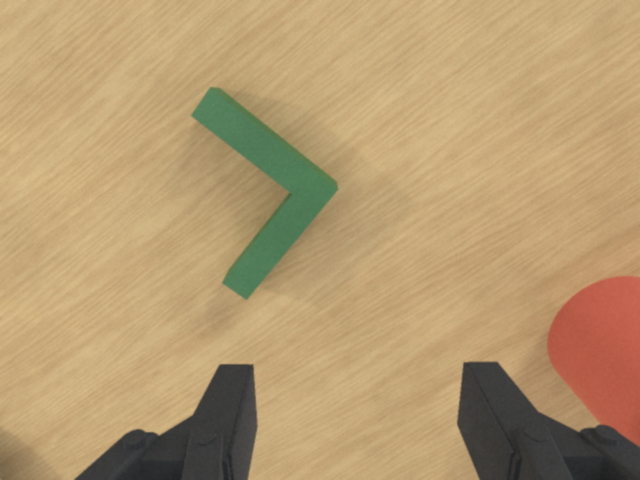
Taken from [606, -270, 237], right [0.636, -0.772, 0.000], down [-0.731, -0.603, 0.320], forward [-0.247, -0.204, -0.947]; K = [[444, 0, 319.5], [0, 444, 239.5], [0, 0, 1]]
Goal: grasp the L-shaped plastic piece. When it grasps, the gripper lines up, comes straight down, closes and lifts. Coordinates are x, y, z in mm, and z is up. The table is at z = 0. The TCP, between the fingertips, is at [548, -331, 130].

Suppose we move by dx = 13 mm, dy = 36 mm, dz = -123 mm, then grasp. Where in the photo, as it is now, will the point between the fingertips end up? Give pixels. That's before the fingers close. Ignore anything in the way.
[303, 191]

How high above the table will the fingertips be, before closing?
7 mm

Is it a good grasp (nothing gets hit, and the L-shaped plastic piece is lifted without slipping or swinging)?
Yes

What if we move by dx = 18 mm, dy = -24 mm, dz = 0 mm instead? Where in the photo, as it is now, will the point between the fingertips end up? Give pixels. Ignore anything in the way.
[462, 399]

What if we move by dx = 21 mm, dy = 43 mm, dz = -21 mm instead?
[289, 230]

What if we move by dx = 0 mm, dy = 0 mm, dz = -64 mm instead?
[345, 296]

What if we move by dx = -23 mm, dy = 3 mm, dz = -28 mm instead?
[303, 380]

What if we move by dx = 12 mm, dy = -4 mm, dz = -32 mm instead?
[381, 321]

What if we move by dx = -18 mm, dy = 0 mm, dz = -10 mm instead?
[319, 409]

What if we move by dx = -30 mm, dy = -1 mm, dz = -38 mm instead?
[300, 382]
